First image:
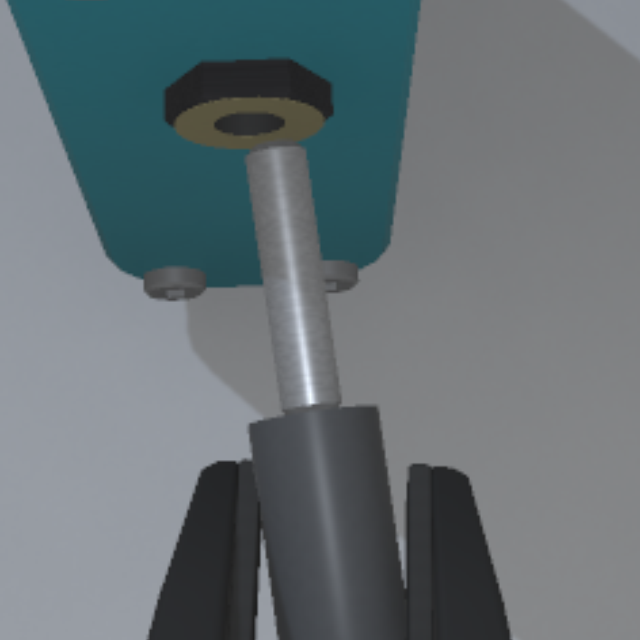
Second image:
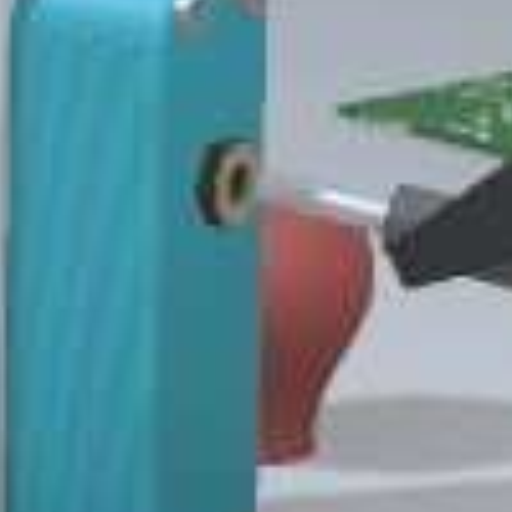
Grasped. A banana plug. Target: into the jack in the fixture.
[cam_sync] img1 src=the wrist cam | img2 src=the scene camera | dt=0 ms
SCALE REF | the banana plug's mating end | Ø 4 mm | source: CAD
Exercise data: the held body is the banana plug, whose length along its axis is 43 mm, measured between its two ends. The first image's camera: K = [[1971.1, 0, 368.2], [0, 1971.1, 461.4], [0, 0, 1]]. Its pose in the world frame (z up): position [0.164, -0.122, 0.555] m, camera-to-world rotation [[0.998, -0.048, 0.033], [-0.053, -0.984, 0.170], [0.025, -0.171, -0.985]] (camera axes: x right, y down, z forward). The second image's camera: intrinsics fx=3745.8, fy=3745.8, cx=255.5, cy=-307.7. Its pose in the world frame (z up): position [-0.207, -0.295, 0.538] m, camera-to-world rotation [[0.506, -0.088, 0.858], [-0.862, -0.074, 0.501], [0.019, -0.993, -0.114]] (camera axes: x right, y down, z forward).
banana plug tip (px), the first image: (274, 145)
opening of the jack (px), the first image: (249, 123)
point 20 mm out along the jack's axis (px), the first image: (262, 422)
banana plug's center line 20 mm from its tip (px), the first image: (317, 446)
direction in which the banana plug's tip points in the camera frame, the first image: [-0.14, -0.99, 0.05]
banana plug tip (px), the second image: (256, 183)
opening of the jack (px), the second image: (238, 183)
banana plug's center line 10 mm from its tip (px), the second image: (333, 203)
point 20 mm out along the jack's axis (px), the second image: (389, 208)
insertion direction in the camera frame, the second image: [-0.86, -0.07, 0.50]
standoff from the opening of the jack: 0.0015 m
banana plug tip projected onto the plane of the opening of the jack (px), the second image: (245, 181)
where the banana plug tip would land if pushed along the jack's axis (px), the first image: (273, 122)
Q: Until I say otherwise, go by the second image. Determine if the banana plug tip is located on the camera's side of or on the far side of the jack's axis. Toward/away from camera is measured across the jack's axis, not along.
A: far side
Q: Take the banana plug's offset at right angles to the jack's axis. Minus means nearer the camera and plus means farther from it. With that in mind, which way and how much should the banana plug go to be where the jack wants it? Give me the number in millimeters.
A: -1.5 mm
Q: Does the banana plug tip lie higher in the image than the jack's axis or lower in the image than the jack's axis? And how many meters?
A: 0.0004 m higher
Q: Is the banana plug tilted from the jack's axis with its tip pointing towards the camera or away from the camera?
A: towards
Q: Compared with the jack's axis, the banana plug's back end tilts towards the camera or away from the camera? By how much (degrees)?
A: 7.1 degrees away
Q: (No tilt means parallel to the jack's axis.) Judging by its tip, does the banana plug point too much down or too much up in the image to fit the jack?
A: up
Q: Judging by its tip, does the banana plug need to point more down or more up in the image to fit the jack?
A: down
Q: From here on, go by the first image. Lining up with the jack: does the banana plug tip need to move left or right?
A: left
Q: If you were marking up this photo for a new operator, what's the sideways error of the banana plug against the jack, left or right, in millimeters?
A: Right, 1.6 mm
